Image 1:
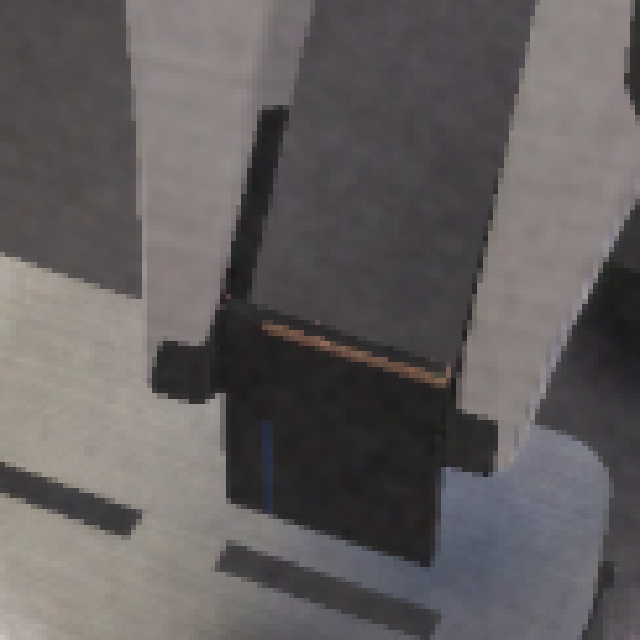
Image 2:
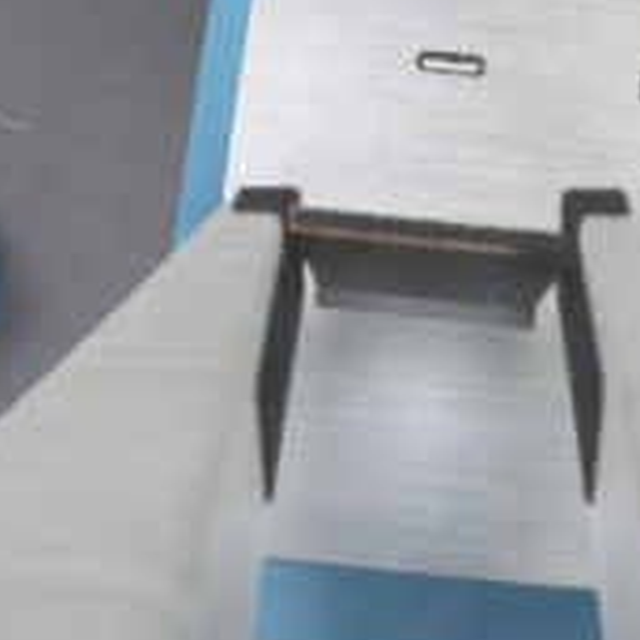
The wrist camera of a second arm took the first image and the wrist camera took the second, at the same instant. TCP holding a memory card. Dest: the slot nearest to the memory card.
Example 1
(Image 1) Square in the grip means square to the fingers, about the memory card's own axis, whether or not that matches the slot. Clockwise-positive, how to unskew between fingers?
-6°
